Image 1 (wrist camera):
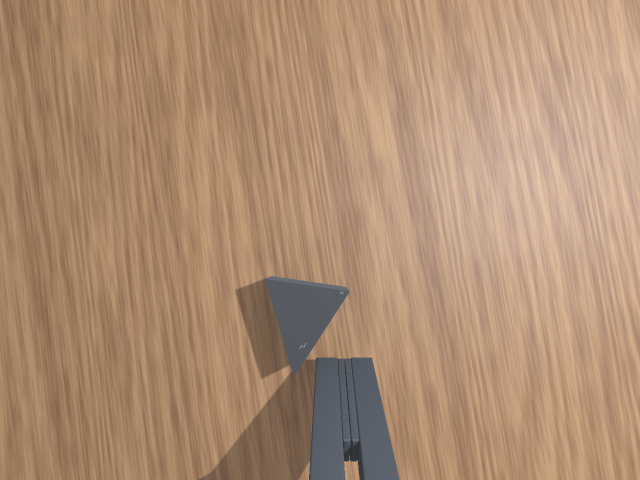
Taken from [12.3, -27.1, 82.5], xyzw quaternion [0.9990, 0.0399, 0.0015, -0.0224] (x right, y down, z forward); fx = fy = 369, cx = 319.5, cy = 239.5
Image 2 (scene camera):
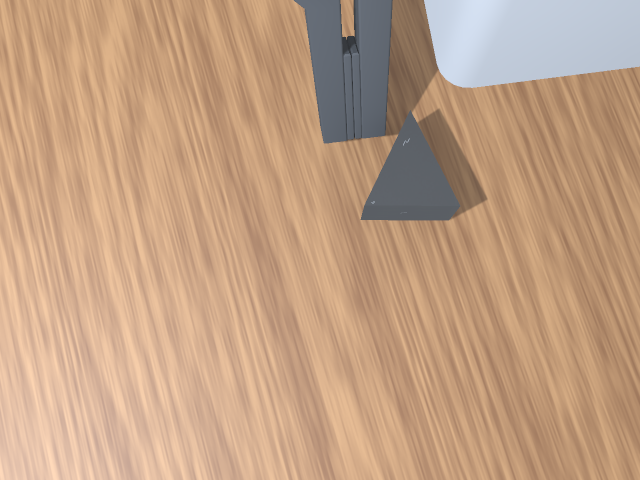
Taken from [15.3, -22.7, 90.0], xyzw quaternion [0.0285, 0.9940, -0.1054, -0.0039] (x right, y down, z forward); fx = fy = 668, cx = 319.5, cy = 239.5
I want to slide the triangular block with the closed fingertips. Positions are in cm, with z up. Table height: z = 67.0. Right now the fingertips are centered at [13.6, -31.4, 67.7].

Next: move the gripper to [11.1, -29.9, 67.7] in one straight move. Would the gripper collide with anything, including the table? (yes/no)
yes
